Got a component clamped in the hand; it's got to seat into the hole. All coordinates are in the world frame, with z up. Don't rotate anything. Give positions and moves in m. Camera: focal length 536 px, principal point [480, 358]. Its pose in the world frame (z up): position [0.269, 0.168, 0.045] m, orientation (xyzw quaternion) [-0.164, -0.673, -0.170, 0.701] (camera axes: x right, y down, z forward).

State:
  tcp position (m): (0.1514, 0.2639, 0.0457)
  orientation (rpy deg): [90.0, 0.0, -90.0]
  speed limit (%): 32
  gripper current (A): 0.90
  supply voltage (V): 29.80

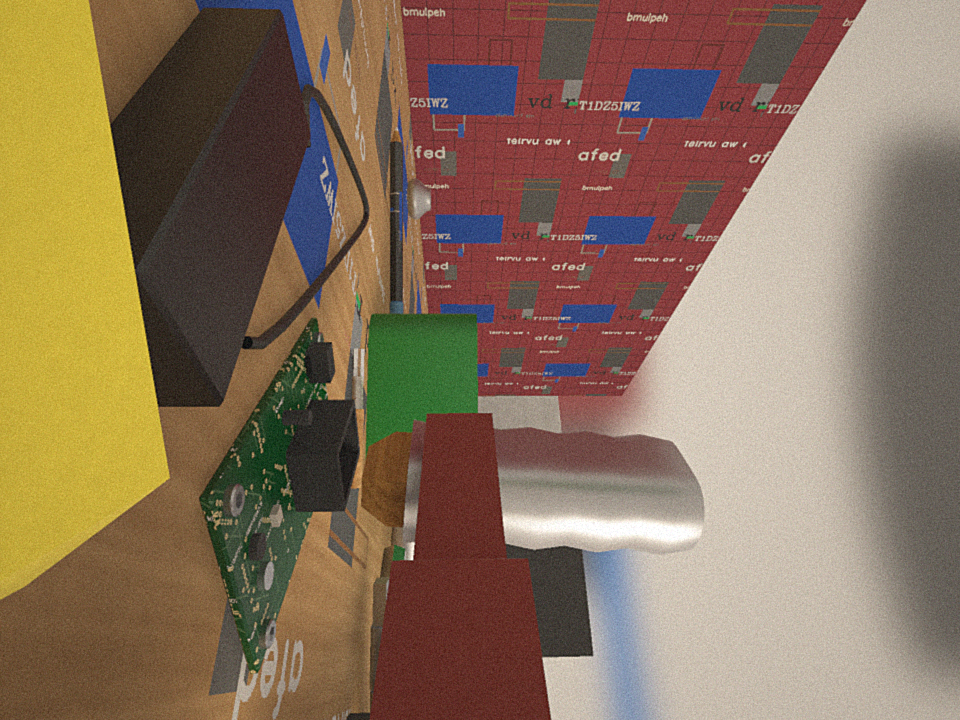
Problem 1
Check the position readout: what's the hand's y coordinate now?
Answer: 0.2639 m
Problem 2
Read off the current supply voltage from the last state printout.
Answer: 29.80 V
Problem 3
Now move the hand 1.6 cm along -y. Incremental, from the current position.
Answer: (0.0000, -0.0160, 0.0000)
